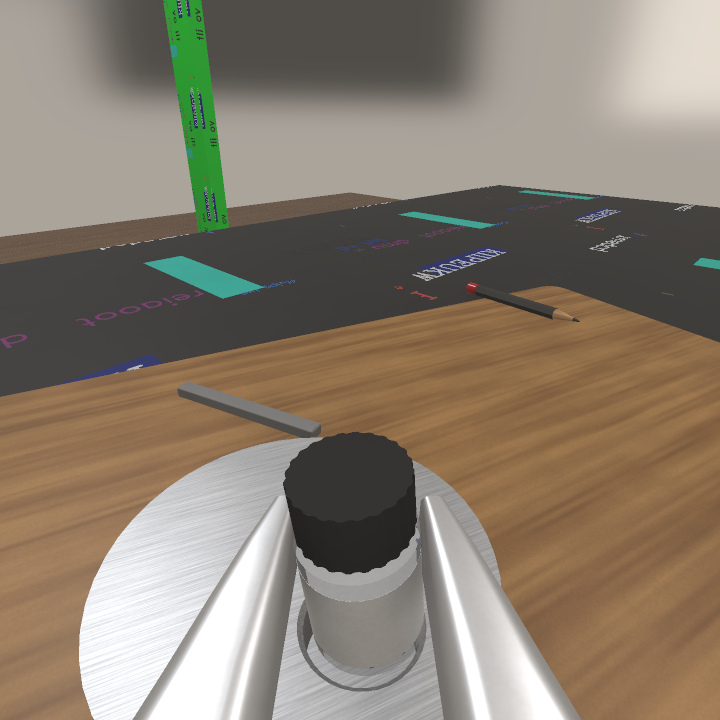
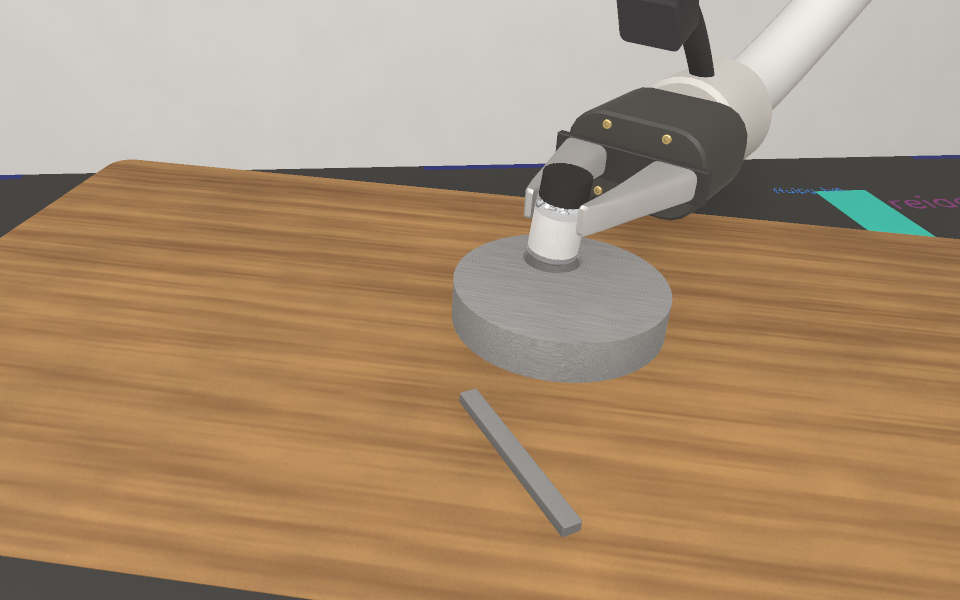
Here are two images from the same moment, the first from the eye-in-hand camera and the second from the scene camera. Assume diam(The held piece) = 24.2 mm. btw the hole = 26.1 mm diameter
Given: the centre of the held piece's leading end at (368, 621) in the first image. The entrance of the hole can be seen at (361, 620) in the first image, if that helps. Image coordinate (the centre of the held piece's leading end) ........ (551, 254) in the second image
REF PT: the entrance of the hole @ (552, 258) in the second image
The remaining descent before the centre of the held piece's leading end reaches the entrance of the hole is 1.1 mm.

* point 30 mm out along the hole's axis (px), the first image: (363, 522)
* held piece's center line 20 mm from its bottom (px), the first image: (360, 559)
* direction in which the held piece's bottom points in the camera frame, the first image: [0.09, 0.88, 0.46]
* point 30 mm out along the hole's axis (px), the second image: (559, 200)
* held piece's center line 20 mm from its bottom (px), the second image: (559, 218)
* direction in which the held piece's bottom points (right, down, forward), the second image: [-0.13, 0.82, 0.56]
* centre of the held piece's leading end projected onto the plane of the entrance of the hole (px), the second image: (550, 256)
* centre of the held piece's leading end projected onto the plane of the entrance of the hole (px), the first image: (368, 624)

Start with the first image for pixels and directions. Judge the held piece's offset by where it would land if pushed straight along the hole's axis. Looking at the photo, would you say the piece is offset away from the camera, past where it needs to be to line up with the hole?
No

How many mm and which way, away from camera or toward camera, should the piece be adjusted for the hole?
0.9 mm away from the camera.

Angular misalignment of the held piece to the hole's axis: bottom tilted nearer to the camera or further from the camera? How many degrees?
0°

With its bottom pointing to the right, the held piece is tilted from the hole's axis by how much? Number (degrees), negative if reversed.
6

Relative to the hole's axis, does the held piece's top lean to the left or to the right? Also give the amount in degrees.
6° left

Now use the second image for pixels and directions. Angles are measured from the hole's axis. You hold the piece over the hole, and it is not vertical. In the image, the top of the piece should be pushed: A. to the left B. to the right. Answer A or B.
A

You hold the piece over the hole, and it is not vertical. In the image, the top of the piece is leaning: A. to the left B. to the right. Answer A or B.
B
